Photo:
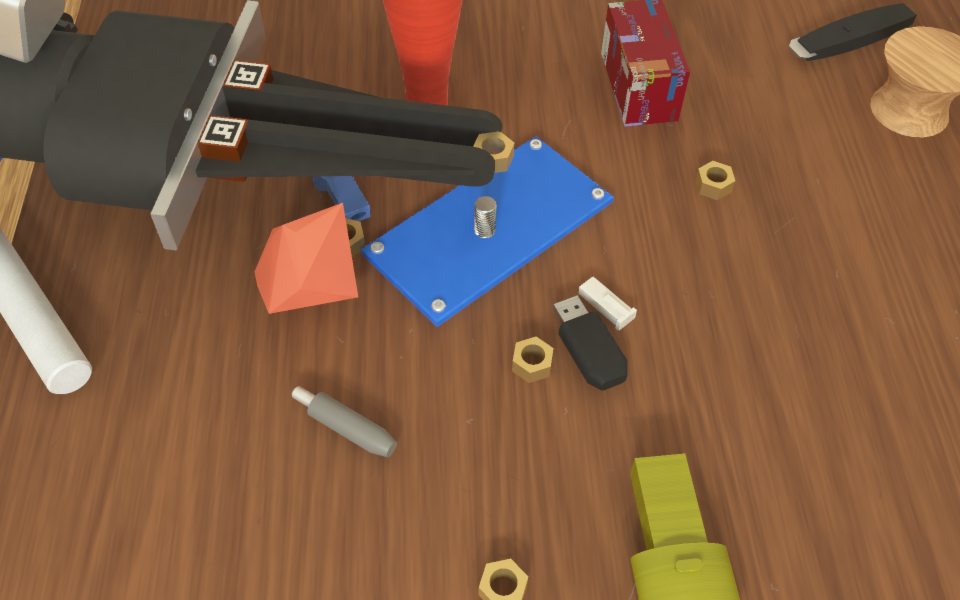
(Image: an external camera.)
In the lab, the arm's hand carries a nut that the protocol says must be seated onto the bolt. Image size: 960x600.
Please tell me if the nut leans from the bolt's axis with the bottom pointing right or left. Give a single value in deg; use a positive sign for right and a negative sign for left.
0.0

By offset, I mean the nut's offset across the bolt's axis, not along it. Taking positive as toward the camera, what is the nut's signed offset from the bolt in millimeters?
-6.9 mm

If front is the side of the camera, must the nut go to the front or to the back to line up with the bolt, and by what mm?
To the front, 6.9 mm.

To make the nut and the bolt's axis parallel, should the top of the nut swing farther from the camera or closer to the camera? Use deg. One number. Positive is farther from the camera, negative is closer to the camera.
-0.1

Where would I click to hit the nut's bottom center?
(492, 159)

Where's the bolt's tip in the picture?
(485, 203)

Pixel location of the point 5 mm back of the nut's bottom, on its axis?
(493, 151)

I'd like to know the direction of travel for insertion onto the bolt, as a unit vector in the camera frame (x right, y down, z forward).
[-0.01, 0.58, 0.81]

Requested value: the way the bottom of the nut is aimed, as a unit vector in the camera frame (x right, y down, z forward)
[-0.01, 0.59, 0.81]

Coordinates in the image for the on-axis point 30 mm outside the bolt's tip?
(486, 157)

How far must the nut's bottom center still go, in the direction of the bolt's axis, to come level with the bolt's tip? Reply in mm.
21.3 mm

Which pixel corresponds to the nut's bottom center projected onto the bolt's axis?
(486, 171)

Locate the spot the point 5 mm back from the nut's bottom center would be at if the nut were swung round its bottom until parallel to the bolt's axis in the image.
(493, 151)
